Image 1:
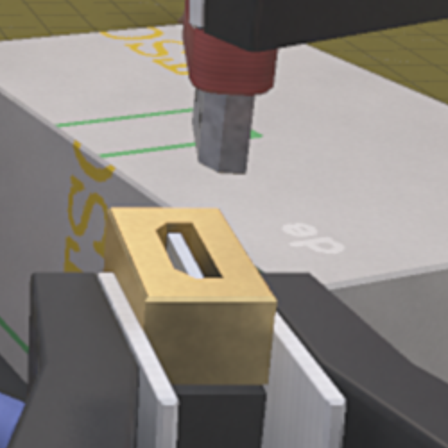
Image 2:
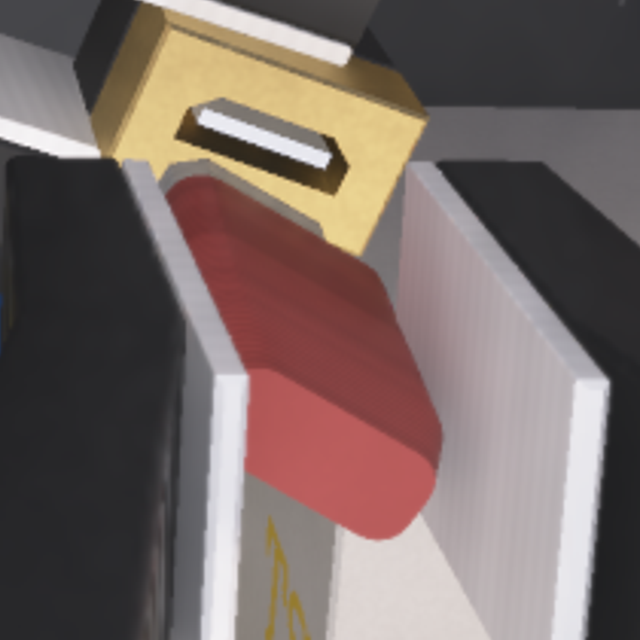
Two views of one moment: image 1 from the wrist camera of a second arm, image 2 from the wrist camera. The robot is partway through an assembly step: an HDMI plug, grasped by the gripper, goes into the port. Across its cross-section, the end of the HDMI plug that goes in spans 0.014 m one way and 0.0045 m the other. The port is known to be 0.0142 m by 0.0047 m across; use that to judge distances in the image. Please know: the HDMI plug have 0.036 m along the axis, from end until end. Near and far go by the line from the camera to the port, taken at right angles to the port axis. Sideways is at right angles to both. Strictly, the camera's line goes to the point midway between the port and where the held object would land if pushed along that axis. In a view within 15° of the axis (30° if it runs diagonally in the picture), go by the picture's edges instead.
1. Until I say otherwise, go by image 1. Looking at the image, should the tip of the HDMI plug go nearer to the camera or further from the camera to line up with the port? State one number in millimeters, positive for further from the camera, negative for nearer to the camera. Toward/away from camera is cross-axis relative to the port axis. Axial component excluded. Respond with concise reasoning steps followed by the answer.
Image 1: tip at (216, 144), port at (185, 248)
Image 2: tip at (246, 212), port at (266, 142)
Let g be the gap along the axis, d the offset away from image 1's camera, and s the offset to the right in image 1
s ≈ 2.3 mm
In image 1 it looks 11.0 mm out along the axis: 0.91 g + 0.42 d = 11.0
In image 2 it looks 4.1 mm out along the axis: 0.43 g + 0.8 d + 0.41 s = 4.1
Solving: g = 13.7 mm, d = -3.4 mm
Answer: 3.4
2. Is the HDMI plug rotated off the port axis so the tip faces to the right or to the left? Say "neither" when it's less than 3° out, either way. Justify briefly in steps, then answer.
Tip at (216, 144)
10 mm back along its center line: (226, 55)
If it were straight, that would be at (224, 52)
The difference has a component of 1.8 px to the right
At about 10.28 px/mm, that's 1.8 / 10.28 = 0.2 mm
Its tail end leans asin(0.2 / 10) = 1° that way, so its tip points to the left
Answer: neither
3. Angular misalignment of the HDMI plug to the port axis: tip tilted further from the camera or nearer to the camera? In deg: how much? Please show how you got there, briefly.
Tip at (216, 144)
10 mm back along its center line: (226, 55)
If it were straight, that would be at (224, 52)
The difference has a component of 2.0 px nearer to the camera
At about 2.8 px/mm, that's 2.0 / 2.8 = 0.7 mm
Its tail end leans asin(0.7 / 10) = 4° that way, so its tip points further from the camera
Answer: Further, 4°
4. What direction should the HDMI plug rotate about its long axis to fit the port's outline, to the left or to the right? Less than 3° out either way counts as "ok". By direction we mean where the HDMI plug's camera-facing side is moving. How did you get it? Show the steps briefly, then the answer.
Across its tip, its midline runs from (194, 143) to (239, 146)
Matched to the port, that would run from (195, 145) to (238, 144)
So it's rolled about 9° to the left
Answer: Right
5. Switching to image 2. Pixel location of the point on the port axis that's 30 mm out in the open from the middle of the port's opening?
(352, 317)
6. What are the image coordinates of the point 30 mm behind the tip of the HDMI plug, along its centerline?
(303, 405)
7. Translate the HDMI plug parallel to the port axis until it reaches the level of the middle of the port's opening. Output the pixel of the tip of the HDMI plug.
(215, 140)
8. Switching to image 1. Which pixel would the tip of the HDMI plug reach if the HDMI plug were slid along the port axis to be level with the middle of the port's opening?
(206, 264)
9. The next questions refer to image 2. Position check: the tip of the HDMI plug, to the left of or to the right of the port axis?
Left
